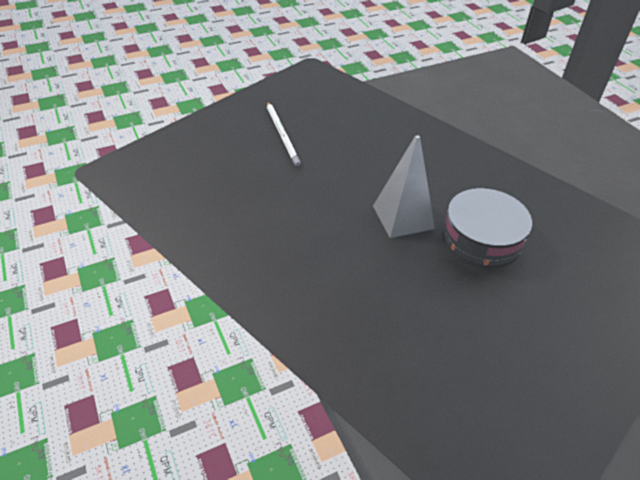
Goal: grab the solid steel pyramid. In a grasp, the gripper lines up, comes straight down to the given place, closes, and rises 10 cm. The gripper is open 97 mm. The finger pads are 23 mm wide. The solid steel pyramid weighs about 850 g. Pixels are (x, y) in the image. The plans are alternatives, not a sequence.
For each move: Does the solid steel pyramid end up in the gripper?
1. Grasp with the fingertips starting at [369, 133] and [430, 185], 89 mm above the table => No
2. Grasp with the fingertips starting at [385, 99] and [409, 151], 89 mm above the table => No
